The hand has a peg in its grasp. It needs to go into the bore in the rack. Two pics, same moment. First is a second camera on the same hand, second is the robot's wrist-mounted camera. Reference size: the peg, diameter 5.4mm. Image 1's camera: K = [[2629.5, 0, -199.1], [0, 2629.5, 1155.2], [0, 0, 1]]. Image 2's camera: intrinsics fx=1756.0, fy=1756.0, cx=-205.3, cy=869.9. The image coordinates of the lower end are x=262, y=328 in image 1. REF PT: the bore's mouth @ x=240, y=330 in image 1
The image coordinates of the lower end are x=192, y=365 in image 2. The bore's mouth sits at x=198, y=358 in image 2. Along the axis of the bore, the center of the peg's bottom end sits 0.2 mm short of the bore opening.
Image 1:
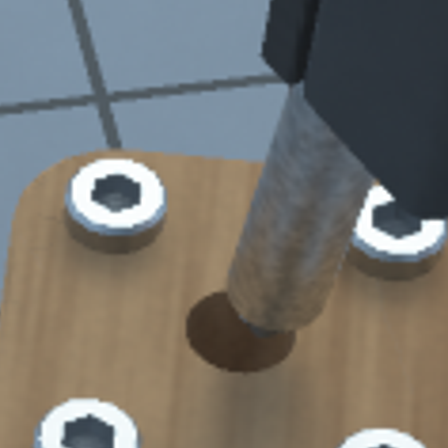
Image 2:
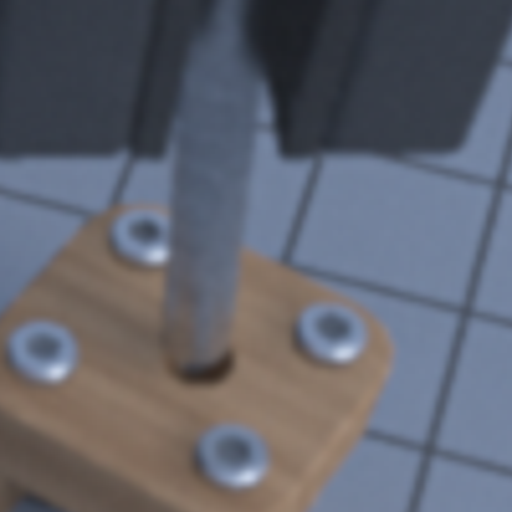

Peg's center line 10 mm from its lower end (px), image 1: x=309, y=200
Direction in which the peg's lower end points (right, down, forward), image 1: [-0.07, 0.34, 0.94]
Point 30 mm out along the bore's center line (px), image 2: x=291, y=27
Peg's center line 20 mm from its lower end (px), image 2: x=212, y=167
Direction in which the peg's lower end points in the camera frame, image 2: [0.14, 0.42, 0.90]
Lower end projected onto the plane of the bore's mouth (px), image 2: x=191, y=367
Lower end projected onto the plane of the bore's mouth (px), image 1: x=261, y=331
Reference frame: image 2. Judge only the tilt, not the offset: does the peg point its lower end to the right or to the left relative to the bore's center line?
Right
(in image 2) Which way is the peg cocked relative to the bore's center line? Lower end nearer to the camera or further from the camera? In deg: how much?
3.2° further
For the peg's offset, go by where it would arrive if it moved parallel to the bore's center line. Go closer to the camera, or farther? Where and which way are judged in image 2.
Farther.
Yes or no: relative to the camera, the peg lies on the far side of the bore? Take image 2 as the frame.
No
